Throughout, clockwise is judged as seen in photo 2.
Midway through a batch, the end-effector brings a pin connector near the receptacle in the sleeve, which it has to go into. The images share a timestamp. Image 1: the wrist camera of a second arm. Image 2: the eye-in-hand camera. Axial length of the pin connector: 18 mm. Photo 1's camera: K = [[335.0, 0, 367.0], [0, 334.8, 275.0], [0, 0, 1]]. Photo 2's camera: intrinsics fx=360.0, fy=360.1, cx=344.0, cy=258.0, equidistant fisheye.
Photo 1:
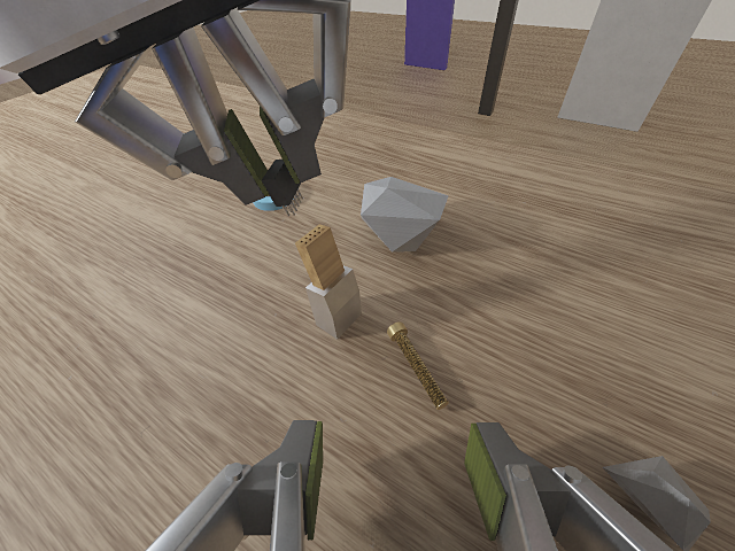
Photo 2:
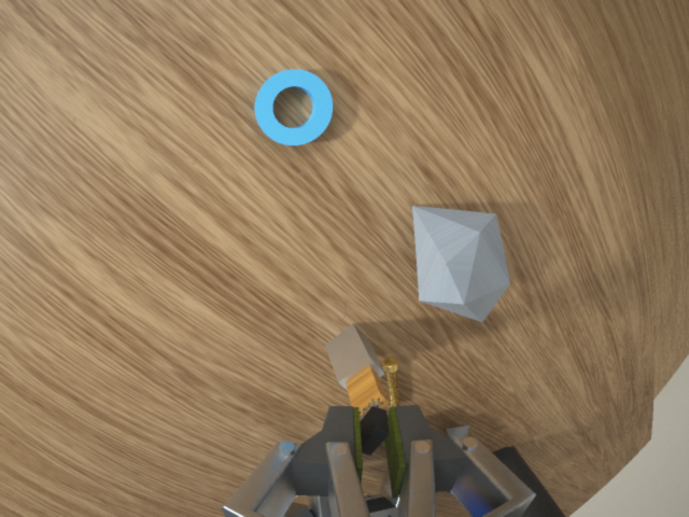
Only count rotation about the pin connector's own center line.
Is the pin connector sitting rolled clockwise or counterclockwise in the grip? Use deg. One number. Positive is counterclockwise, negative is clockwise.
-25.2
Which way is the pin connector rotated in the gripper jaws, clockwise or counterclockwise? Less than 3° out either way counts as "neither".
Clockwise
